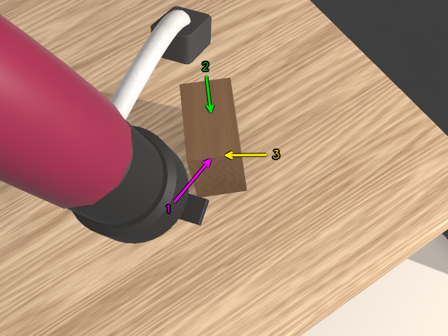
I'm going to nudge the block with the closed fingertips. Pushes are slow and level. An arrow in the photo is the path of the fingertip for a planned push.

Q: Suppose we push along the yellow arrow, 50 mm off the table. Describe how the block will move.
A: It slides, and turns clockwise by about 25° (seen from above).
